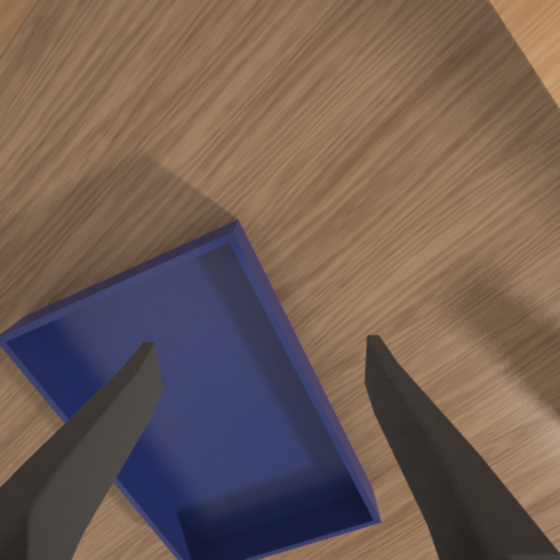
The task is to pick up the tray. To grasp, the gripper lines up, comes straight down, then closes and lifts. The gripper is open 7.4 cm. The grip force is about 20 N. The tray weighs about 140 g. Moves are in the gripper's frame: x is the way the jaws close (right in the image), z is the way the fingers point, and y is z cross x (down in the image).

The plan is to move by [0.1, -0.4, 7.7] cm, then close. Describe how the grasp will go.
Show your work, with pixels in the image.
Open fingertips: [200, 278] and [338, 273]
Their height above the table: 1.0 cm
Way in: clear.
The fingers overlap it by 1.6 cm from their tips.
Width at the pads: 1.0 cm
Once gripped, the pads press on it head-on.
Weight: about 140 g
Center of mass: [214, 418], 10.3 cm horizontally from the middle of where it's gripped
The pads can hold that.
Answer: It's held firmly, and lifts cleanly.

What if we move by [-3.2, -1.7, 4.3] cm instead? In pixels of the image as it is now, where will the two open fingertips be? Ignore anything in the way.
[108, 281] and [274, 275]

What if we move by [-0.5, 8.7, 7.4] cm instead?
[207, 417] and [327, 413]
